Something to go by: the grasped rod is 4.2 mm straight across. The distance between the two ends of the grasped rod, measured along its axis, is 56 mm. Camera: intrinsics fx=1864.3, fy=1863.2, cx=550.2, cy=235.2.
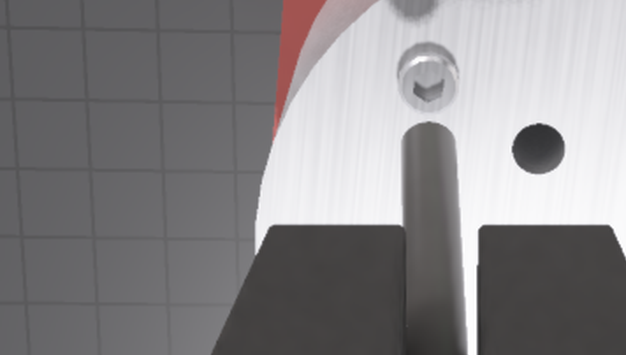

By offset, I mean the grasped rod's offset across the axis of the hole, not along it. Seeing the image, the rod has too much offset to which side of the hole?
The left
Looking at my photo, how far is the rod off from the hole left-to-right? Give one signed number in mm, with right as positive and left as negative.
-8.7 mm
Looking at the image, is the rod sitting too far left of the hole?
Yes
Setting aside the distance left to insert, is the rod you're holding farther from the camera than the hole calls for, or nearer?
Nearer
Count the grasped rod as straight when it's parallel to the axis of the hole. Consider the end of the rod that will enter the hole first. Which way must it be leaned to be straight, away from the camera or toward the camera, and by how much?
Away from the camera, 15.3°
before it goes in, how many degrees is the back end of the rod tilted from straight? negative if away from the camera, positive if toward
-15.3°
